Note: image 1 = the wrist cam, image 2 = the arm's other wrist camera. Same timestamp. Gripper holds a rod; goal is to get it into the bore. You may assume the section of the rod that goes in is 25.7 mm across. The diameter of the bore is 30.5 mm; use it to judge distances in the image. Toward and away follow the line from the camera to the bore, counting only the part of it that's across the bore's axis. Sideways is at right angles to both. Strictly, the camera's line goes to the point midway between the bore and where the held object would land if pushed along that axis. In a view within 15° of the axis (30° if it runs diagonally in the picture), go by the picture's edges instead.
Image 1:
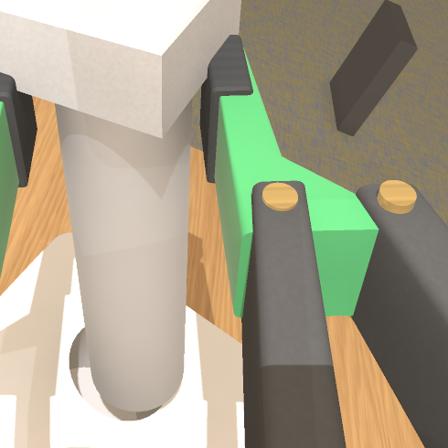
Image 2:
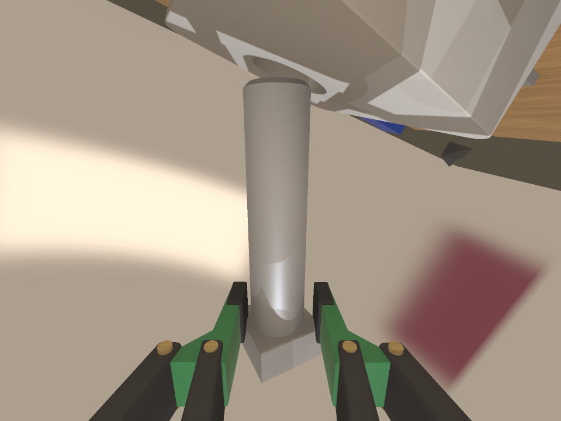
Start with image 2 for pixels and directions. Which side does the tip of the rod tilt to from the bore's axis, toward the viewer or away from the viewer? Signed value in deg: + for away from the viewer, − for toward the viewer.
2
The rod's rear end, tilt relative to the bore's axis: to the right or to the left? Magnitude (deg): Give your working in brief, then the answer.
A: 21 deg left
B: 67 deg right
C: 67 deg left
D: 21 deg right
Tip at [277, 83]
50 mm back along its center line: [277, 210]
If it were straight, that would be at [234, 202]
The difference has a component of 42.5 px to the right
At about 2.32 px/mm, that's 42.5 / 2.32 = 18.3 mm
Its rear end leans asin(18.3 / 50) = 21° that way, so its tip points to the left
=> D
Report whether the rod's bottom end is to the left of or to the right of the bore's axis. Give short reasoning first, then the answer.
Tip at [277, 83], bore at [289, 77]
Gap along the axis ≈ 4.1 mm
Pushed straight in, it lands at [281, 72]
Its miss has a component of 9.9 px to the left
Scale that way ≈ 2.69 px/mm
Offset = 9.9 / 2.69 = 3.7 mm
=> left
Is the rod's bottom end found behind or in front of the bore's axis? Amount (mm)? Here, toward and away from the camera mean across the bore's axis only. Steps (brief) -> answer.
Image 2: tip at [277, 83], bore at [289, 77]
Image 1: tip at [137, 369], bore at [120, 366]
Let g be the gap along the axis, d the offset away from image 2's camera, and s the offset to the right in image 2
s ≈ -3.7 mm
In image 2 it looks 3.7 mm out along the axis: 0.98 g + 0.18 d = 3.7
In image 1 it looks 2.1 mm out along the axis: 0.58 g + 0.74 d - 0.35 s = 2.1
Solving: g = 4.2 mm, d = -2.2 mm
=> in front, 2.2 mm
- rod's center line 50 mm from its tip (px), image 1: [131, 254]
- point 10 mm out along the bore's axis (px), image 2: [280, 103]
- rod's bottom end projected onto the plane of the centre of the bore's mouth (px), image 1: [132, 376]
